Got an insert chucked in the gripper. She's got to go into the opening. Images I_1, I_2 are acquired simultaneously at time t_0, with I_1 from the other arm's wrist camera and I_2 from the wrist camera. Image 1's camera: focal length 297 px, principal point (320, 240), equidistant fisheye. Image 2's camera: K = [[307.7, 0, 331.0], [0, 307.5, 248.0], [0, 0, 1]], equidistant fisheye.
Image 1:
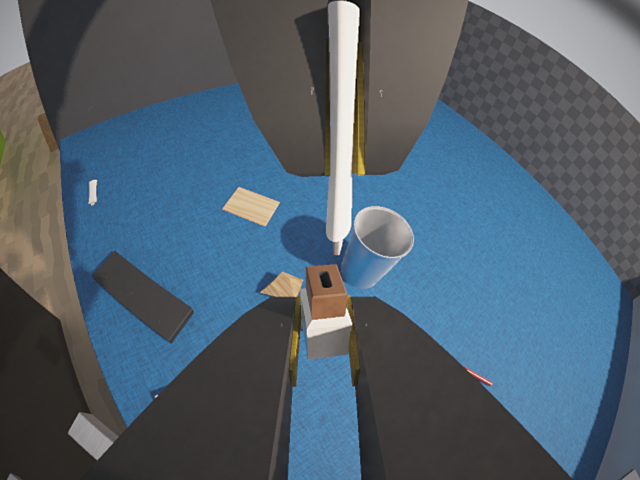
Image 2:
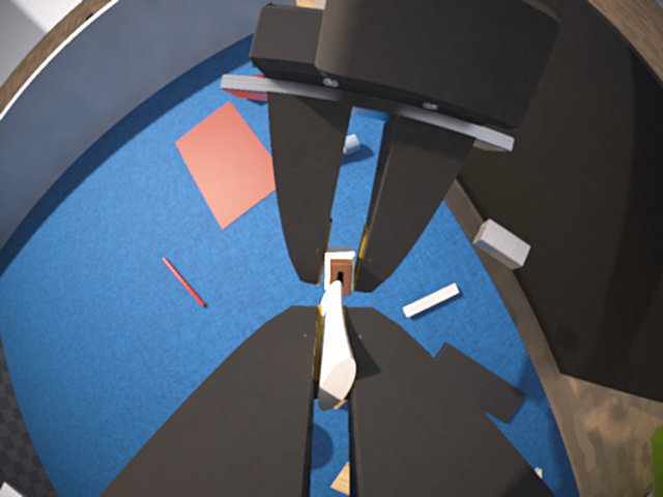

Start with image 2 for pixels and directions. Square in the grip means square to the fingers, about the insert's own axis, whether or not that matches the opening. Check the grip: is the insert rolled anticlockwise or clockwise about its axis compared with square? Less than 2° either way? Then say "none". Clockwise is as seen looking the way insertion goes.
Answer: clockwise
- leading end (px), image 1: (337, 248)
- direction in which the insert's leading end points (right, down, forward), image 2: [-0.02, -0.20, 0.98]
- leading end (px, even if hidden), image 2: (331, 293)
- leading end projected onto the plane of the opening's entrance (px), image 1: (336, 272)
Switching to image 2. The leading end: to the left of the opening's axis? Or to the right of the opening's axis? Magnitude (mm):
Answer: left, 3.7 mm
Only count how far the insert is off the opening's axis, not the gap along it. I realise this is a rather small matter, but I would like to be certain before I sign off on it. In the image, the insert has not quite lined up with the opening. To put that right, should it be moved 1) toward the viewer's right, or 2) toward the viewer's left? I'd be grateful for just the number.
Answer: 1
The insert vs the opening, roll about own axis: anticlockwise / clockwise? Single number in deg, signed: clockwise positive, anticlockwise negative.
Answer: 21
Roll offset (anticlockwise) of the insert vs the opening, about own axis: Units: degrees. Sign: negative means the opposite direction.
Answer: -21
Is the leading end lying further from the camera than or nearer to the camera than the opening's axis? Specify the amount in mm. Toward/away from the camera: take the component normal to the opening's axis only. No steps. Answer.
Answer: further, 2.3 mm
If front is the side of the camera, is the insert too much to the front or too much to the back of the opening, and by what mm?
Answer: Too much to the back, 2.3 mm.
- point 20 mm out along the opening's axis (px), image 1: (327, 207)
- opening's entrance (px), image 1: (325, 279)
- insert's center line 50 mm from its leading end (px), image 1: (343, 32)
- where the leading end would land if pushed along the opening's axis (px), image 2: (331, 286)
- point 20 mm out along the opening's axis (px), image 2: (342, 301)
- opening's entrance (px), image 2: (340, 280)
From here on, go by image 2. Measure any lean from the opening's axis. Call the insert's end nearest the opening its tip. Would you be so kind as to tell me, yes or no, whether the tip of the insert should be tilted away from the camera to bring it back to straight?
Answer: No
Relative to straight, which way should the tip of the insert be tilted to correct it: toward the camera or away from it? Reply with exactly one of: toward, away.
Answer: toward
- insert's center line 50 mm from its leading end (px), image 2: (335, 372)
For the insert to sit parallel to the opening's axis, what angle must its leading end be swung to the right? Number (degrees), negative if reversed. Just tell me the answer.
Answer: 1
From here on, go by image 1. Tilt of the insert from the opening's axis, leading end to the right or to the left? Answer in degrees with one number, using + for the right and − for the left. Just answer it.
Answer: 0
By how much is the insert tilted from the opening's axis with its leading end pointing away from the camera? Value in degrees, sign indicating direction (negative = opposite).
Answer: 3
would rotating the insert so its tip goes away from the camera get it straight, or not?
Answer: no
